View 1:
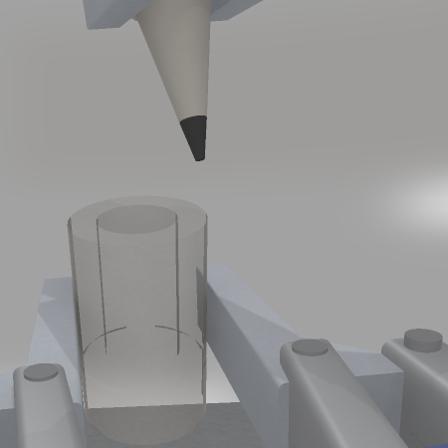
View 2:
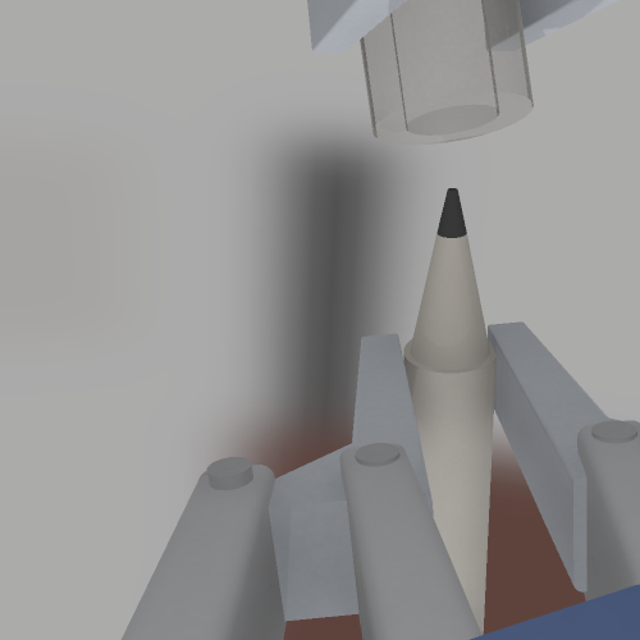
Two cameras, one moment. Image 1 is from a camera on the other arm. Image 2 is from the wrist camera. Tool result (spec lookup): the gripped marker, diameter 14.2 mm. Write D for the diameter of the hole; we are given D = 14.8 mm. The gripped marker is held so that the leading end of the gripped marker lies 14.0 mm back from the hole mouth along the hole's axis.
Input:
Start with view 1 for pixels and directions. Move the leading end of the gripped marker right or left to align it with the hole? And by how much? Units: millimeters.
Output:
Left, 11 mm
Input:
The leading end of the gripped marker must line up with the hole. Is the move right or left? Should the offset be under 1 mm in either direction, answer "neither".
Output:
Left
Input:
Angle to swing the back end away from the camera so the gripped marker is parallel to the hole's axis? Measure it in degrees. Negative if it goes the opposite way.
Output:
-29.0
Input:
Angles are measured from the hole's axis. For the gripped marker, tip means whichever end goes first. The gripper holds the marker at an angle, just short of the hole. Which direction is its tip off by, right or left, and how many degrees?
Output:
Right, 8.5 degrees
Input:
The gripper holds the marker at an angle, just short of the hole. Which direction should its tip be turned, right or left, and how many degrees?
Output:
Left, 8.5 degrees
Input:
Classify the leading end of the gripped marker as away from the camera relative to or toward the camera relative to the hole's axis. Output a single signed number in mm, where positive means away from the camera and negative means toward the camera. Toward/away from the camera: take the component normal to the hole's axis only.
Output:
-13
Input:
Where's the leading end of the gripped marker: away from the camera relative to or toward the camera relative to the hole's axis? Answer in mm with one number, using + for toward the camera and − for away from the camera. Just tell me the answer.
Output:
13
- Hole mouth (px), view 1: (136, 218)
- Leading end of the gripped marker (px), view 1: (200, 160)
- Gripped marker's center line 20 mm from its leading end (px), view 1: (177, 34)
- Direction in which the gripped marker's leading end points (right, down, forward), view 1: [0.16, 0.99, -0.05]
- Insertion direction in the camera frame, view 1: [0.07, 0.89, 0.46]
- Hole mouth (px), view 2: (452, 120)
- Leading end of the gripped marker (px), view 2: (452, 189)
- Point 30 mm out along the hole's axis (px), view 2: (478, 309)
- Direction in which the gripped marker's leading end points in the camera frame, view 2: [-0.02, -0.87, -0.50]
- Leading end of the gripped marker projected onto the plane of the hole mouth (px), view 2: (438, 88)
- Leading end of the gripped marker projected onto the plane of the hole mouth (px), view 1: (200, 244)
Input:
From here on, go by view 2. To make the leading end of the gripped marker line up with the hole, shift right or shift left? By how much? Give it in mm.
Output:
Right, 1 mm
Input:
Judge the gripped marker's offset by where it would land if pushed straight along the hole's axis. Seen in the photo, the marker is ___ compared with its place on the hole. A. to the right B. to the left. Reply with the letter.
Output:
B
